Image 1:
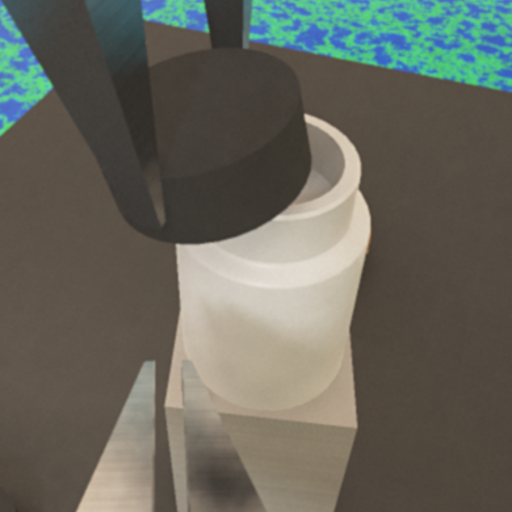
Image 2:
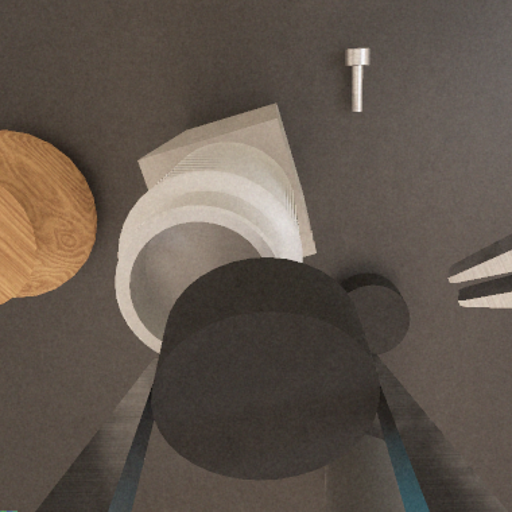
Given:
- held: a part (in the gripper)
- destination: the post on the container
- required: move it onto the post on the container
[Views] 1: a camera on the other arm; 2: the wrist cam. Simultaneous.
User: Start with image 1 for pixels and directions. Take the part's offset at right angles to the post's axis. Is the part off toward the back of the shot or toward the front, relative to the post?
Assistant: Toward the front
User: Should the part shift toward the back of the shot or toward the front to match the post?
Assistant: Toward the back
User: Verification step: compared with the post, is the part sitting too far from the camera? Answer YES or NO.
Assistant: NO
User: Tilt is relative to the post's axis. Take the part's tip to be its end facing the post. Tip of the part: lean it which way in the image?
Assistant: Left
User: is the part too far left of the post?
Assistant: yes
